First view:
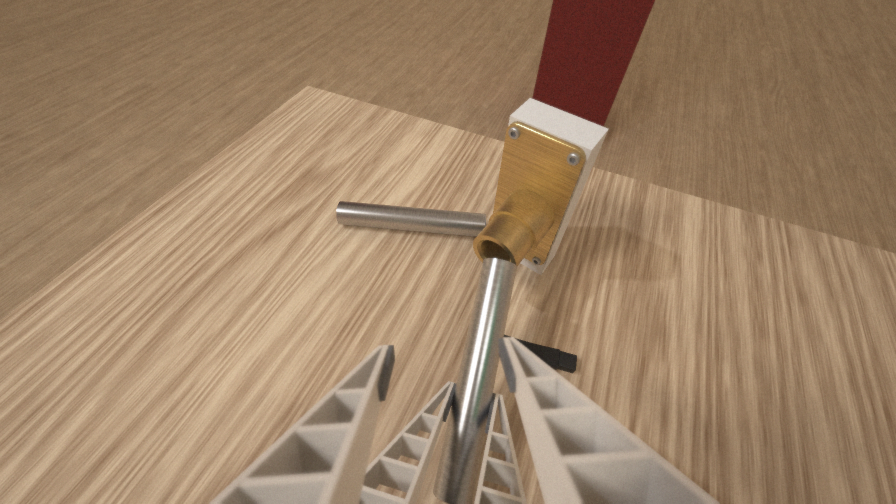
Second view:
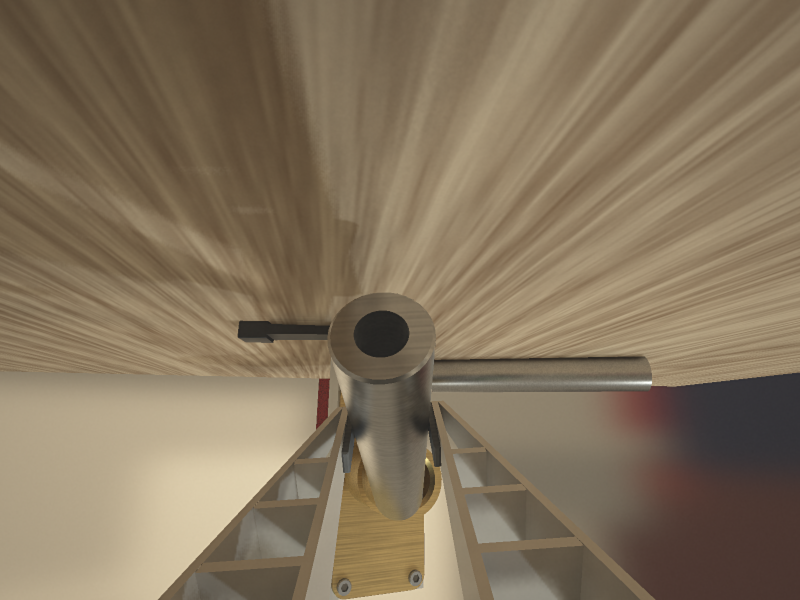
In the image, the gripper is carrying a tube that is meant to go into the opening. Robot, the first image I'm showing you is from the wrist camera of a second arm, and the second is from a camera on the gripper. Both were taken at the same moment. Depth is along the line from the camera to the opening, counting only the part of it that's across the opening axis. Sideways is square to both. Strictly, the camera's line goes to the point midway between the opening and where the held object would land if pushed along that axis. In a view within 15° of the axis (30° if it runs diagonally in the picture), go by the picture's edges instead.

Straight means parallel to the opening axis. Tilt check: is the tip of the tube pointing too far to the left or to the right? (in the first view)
left

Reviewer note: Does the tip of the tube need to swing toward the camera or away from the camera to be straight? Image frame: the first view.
The tip needs to swing 16° away from the camera.

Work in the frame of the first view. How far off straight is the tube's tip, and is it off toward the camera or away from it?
16°, toward the camera

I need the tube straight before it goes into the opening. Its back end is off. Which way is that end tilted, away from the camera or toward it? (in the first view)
Away from the camera.

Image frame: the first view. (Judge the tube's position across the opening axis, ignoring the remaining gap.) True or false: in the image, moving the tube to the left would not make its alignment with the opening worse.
True

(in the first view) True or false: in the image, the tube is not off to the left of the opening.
True

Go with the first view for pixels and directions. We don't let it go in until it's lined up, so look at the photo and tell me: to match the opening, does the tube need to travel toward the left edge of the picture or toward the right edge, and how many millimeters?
Toward the left edge, 5.8 mm

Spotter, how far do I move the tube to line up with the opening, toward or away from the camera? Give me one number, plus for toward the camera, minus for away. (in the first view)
-5.9 mm

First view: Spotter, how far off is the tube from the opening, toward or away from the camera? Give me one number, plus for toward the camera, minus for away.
+5.9 mm
